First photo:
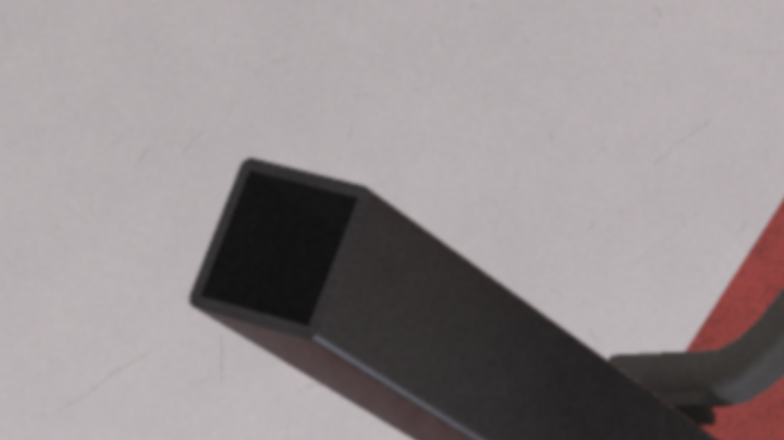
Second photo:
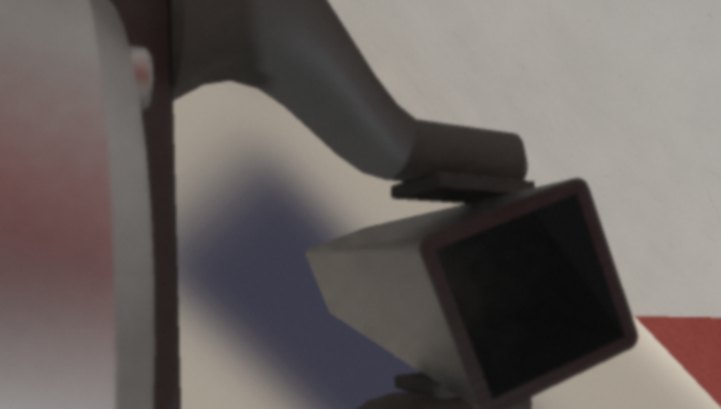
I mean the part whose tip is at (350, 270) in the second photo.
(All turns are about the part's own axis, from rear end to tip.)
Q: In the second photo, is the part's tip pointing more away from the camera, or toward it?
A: away

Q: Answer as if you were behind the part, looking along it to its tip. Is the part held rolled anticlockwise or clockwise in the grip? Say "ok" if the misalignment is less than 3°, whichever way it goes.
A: anticlockwise
